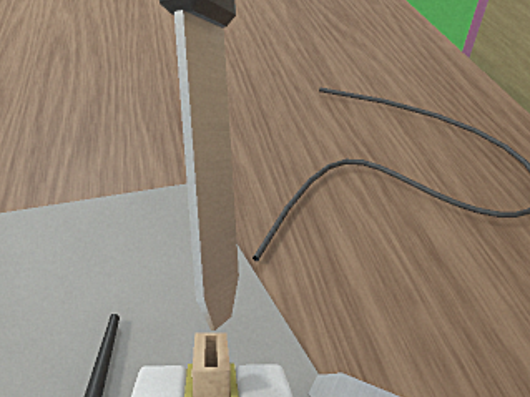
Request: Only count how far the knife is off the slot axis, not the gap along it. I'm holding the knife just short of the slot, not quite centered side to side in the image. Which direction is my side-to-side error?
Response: Rightward.

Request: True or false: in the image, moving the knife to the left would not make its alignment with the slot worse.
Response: True

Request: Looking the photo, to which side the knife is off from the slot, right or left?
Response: Right

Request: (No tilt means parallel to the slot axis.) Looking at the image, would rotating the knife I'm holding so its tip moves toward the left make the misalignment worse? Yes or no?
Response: No

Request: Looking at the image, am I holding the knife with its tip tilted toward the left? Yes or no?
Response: No
